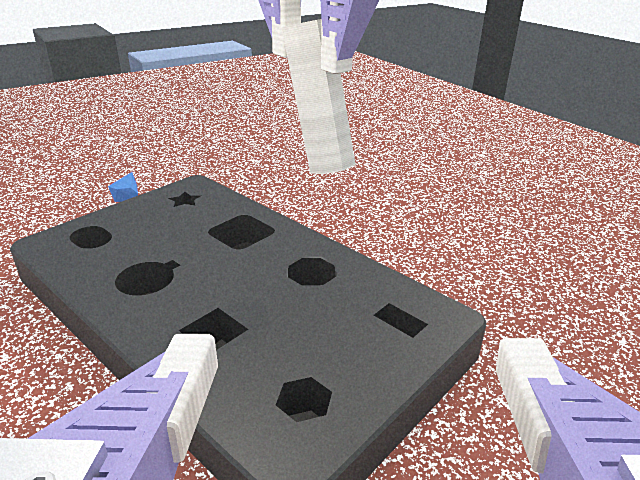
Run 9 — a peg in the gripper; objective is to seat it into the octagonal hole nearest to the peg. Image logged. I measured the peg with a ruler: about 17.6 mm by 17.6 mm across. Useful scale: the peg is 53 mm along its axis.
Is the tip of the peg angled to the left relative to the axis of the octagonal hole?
no
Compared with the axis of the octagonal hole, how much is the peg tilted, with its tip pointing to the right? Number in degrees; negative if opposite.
11
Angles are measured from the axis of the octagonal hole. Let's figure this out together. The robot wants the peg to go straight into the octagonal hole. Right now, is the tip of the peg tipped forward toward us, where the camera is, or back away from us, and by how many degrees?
Forward toward us, 10 degrees.
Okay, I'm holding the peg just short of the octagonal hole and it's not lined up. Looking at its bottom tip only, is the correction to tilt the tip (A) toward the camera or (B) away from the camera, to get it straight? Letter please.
B
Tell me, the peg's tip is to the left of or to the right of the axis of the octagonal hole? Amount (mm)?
right, 7.6 mm
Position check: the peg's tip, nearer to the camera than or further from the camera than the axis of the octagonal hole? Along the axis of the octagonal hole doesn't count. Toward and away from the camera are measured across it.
further
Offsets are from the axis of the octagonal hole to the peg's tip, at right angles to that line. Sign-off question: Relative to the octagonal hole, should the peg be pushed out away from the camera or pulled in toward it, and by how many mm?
In toward the camera, 8.1 mm
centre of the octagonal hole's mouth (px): (311, 270)
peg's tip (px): (332, 166)
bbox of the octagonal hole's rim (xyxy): [288, 257, 335, 284]
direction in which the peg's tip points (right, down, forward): [0.18, 0.91, 0.37]
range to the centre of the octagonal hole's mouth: 22.2 cm
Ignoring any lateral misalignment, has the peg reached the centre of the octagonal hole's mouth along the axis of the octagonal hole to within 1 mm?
no
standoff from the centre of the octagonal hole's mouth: 43.9 mm
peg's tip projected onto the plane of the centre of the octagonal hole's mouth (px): (329, 259)
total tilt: 15 degrees
